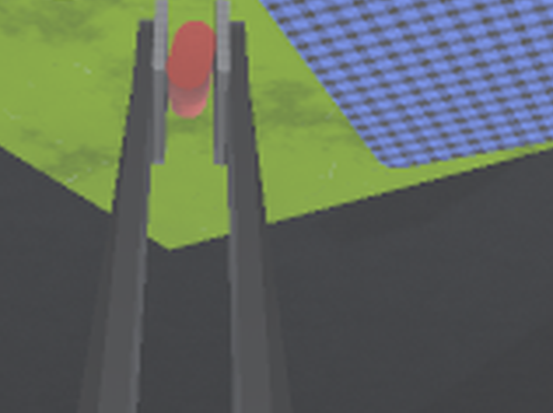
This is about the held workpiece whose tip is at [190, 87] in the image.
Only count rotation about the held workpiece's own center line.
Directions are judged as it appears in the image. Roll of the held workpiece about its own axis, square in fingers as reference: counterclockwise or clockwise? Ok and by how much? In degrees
15° clockwise

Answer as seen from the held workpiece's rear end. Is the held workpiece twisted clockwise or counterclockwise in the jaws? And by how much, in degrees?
15° clockwise

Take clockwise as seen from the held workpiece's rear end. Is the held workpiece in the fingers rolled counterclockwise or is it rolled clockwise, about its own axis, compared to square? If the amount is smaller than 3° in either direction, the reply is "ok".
Clockwise

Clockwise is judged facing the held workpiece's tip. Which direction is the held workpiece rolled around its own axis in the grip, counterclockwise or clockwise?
Counterclockwise
